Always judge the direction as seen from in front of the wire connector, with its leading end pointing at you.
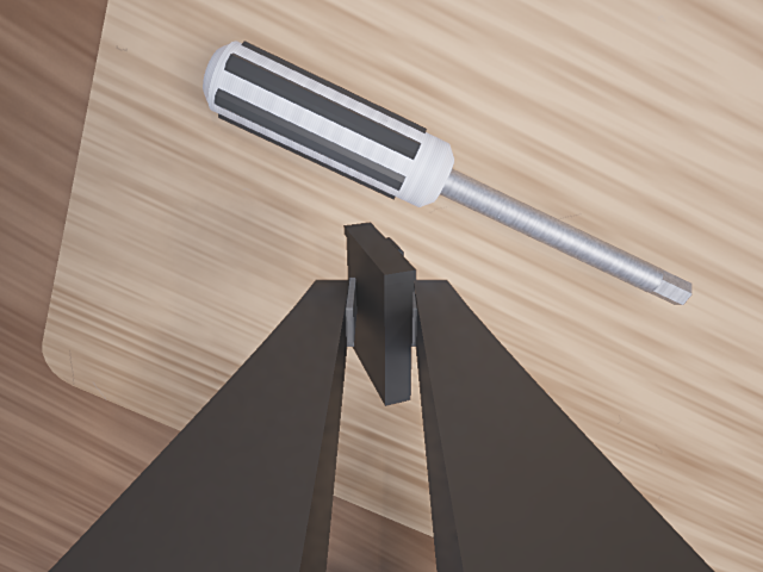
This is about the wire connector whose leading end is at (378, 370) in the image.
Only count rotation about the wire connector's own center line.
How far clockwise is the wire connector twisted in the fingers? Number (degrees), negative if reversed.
+20
